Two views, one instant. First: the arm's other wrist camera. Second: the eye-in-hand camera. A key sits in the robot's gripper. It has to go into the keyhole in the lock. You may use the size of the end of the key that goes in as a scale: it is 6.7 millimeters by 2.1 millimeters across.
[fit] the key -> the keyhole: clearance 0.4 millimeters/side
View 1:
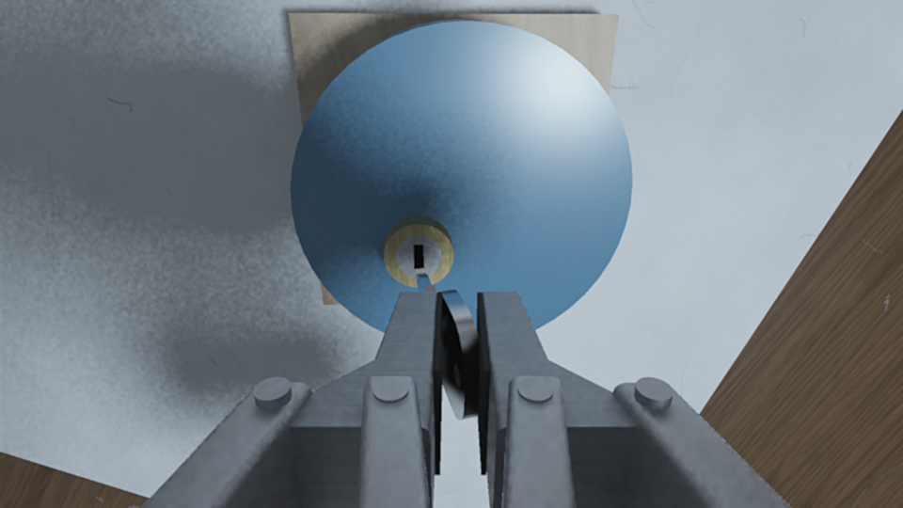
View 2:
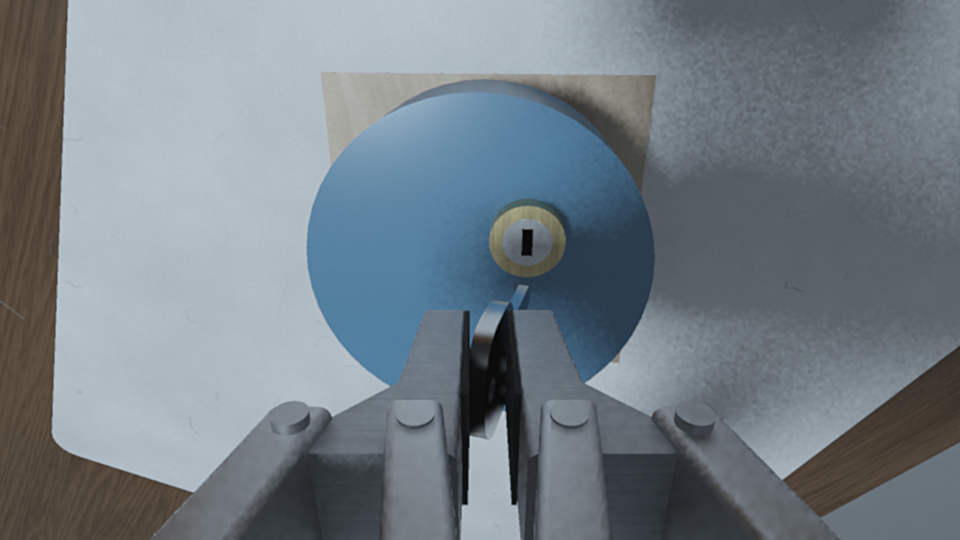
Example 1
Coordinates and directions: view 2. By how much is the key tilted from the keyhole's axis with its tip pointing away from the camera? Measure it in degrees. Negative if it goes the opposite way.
+2
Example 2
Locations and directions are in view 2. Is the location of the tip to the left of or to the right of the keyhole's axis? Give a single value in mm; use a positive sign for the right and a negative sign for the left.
-0.7
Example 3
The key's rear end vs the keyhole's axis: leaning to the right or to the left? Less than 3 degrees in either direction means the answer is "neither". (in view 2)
Left
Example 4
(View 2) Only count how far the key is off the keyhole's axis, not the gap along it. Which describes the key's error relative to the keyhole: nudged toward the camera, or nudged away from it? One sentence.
It's nudged away from the camera.
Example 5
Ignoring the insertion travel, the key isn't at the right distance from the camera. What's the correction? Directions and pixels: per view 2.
Bring it closer to the camera.
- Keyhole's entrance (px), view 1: (418, 256)
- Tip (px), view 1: (420, 277)
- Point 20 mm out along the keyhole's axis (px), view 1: (419, 291)
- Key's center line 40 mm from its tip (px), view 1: (470, 384)
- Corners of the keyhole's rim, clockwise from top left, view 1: (413, 244), (423, 244), (424, 268), (413, 268)
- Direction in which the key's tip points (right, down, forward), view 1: [-0.27, -0.42, 0.87]
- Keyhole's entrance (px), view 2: (527, 242)
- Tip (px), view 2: (525, 293)
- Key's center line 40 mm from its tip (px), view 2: (477, 399)
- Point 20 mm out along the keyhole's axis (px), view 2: (528, 275)
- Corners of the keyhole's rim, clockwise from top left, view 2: (522, 228), (533, 228), (532, 256), (521, 255)
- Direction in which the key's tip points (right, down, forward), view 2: [0.27, -0.39, 0.88]
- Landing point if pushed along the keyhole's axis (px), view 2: (524, 257)
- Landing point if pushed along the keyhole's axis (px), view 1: (419, 242)
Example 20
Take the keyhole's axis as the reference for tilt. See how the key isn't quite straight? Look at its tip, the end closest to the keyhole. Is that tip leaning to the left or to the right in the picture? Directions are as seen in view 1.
Left
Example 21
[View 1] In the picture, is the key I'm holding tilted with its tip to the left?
Yes
